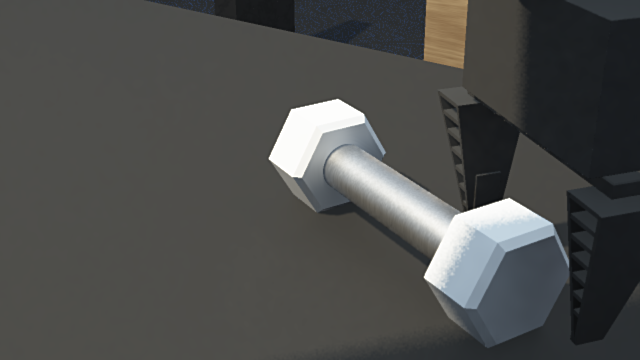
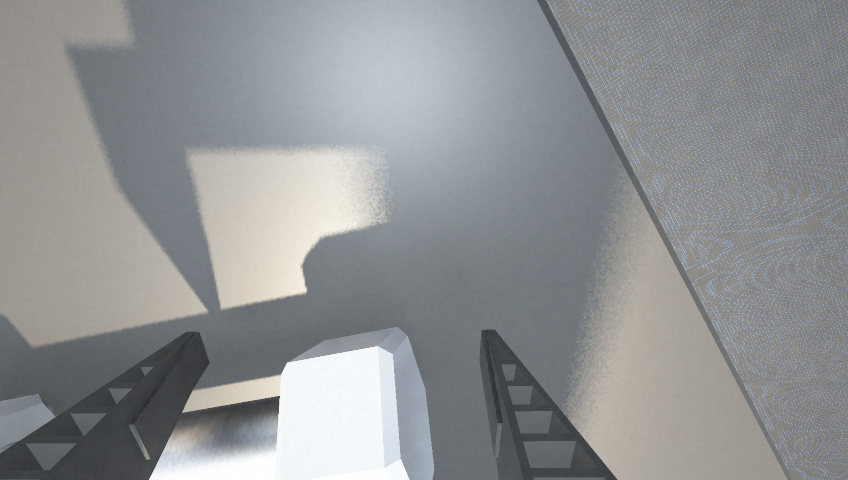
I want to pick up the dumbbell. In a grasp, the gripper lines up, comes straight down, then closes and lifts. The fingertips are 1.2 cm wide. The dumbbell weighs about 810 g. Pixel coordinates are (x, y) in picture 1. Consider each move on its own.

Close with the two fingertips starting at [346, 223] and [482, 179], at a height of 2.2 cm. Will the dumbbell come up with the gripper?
Yes

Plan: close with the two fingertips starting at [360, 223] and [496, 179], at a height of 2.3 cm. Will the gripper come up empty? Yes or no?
No

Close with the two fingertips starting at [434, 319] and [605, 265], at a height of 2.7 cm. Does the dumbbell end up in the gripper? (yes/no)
no

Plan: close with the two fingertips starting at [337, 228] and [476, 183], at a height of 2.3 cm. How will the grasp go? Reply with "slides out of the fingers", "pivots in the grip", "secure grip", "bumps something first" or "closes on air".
secure grip
